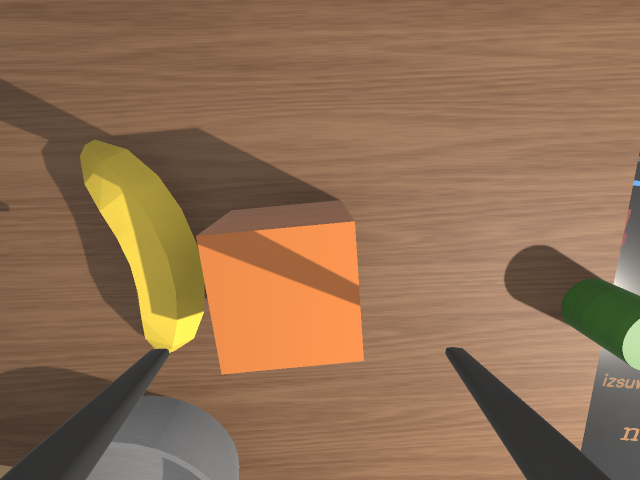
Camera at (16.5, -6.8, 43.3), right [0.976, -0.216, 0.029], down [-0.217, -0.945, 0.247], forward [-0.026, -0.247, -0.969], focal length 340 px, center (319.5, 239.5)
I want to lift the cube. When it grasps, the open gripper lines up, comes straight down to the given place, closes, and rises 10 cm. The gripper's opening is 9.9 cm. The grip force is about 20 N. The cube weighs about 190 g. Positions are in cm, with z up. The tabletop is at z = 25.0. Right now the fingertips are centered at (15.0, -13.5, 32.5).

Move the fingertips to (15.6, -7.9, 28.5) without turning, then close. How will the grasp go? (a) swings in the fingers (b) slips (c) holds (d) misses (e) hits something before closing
d

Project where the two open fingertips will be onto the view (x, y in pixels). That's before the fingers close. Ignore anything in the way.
(178, 182) and (408, 184)

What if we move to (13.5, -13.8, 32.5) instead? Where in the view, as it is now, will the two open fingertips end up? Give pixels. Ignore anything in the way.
(131, 367) and (405, 366)

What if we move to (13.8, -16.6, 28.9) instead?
(196, 371) and (402, 369)
